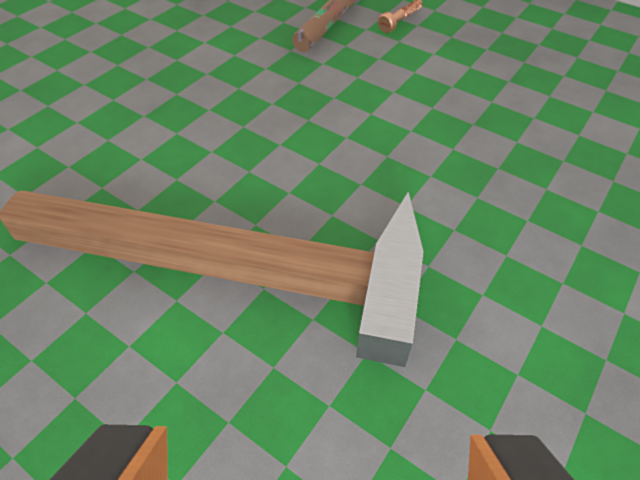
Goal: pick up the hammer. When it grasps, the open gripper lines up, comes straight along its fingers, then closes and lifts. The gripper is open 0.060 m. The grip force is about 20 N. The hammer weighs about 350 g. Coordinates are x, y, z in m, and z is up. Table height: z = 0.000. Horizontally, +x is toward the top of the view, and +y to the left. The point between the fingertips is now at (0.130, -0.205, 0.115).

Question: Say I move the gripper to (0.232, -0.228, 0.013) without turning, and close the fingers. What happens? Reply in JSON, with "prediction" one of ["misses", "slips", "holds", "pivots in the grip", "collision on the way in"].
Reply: {"prediction": "holds"}

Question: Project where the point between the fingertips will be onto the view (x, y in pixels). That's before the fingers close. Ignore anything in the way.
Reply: (365, 308)

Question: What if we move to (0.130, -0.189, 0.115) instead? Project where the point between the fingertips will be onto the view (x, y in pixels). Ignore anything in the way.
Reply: (241, 476)

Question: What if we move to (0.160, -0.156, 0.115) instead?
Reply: (111, 341)
